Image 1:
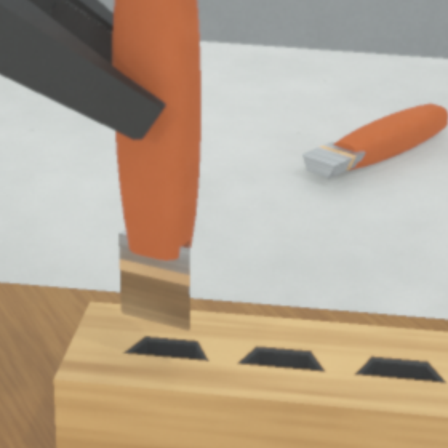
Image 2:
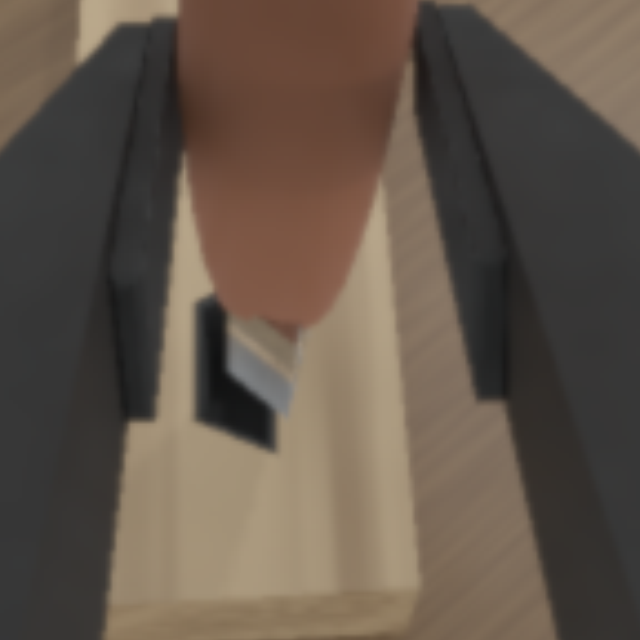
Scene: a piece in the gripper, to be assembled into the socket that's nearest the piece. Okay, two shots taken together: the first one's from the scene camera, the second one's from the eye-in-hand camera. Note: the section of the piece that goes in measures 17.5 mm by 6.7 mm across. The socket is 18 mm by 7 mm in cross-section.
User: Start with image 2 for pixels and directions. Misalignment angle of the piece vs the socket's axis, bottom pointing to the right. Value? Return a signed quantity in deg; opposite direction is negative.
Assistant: -2
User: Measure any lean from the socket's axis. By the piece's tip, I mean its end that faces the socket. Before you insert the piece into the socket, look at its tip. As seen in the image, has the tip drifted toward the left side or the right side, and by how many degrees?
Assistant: The left side, 2 degrees
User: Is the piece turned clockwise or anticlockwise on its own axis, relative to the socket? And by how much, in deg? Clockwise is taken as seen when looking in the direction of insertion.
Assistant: Clockwise, 17°
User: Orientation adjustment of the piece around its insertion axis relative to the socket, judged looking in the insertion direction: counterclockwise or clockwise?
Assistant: counterclockwise
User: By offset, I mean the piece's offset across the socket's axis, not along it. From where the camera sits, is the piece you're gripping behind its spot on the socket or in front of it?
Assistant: In front
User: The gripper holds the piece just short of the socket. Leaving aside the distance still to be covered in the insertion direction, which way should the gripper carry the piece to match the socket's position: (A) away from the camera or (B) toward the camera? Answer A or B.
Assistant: A
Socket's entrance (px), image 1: (168, 347)
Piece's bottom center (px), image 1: (161, 315)
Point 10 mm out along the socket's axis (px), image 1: (168, 310)
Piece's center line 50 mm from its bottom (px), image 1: (157, 113)
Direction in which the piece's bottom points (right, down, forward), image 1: [0.02, 0.93, 0.37]
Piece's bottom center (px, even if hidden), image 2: (276, 326)
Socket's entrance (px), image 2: (234, 358)
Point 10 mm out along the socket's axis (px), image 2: (230, 324)
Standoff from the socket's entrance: 11.1 mm
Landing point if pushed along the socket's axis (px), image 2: (277, 363)
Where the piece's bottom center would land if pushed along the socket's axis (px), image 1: (161, 357)
